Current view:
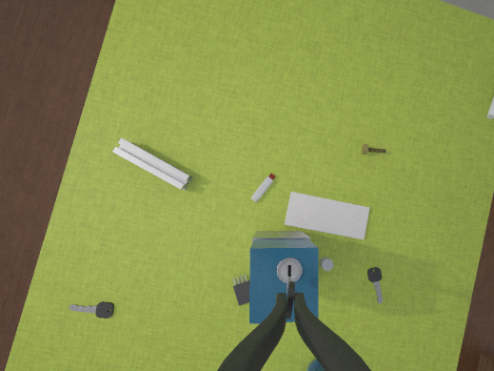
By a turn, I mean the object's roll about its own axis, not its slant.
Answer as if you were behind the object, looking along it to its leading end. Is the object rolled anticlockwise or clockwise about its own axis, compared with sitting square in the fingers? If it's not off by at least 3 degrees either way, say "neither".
Clockwise
